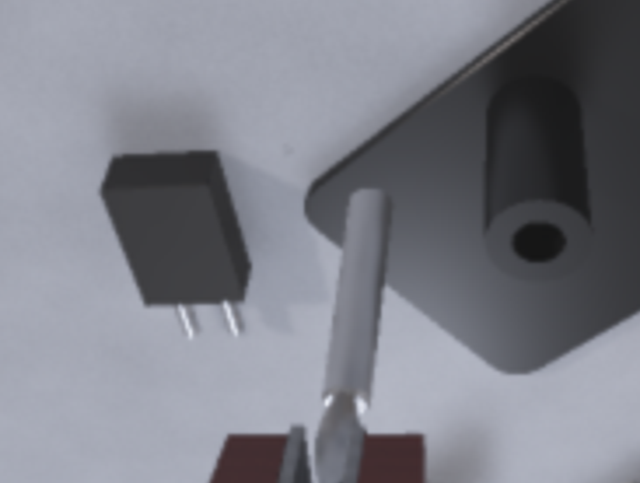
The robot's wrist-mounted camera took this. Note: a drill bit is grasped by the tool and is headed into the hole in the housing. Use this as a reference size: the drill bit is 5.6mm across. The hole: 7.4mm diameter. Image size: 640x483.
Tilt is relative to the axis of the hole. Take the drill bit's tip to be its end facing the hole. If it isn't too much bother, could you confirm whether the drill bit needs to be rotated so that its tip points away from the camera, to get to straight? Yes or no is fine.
Yes
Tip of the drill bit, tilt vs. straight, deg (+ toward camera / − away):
5°
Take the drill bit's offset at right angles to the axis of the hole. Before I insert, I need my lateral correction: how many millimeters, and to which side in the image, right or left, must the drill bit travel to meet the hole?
22.2 mm, right
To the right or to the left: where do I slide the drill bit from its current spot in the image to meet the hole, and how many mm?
To the right, 22.2 mm
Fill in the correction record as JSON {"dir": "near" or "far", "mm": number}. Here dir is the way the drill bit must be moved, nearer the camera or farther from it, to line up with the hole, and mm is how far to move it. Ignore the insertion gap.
{"dir": "far", "mm": 7.6}
